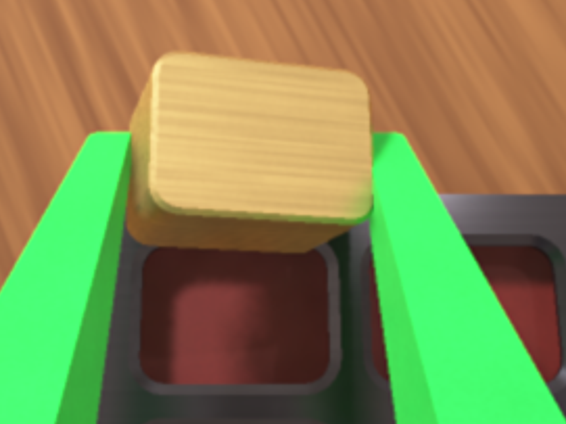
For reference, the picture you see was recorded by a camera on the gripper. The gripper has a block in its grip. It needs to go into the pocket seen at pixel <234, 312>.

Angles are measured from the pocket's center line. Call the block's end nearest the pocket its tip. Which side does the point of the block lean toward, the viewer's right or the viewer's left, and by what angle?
The viewer's left, 16°

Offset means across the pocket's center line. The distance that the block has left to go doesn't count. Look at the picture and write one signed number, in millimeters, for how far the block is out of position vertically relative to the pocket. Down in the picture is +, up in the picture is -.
-22 mm

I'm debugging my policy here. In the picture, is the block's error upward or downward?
Upward

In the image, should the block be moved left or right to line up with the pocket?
Right
